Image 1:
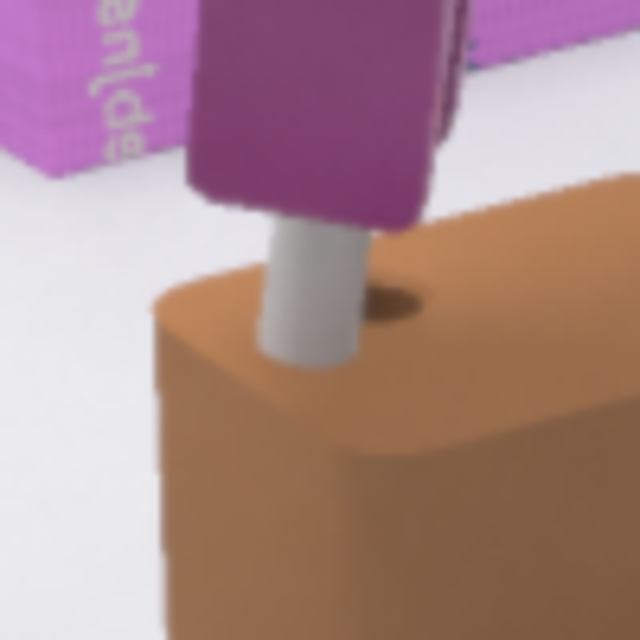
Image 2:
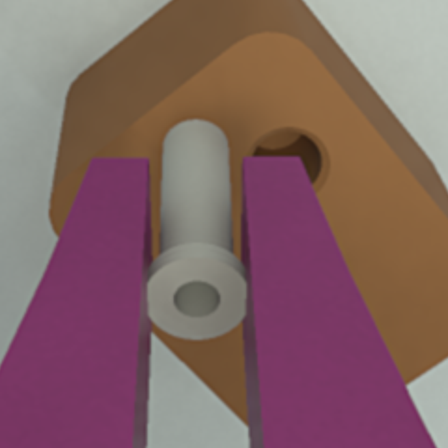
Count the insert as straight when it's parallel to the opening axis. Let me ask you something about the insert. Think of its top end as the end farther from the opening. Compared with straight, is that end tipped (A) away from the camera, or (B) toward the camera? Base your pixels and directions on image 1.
B

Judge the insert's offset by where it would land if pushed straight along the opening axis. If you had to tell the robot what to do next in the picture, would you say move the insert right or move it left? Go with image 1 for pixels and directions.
I'd say move it right.

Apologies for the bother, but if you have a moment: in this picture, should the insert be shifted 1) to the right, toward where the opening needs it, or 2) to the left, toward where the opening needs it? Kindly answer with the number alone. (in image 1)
1

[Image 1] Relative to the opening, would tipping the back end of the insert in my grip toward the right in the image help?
No

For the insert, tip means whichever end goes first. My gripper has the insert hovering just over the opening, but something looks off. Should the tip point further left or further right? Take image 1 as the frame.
Further right.

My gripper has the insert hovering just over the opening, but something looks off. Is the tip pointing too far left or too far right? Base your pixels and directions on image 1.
Too far left.

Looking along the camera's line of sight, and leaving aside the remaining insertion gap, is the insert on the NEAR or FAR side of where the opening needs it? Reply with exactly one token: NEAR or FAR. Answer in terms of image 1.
NEAR

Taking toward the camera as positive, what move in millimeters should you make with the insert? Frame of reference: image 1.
-8.9 mm
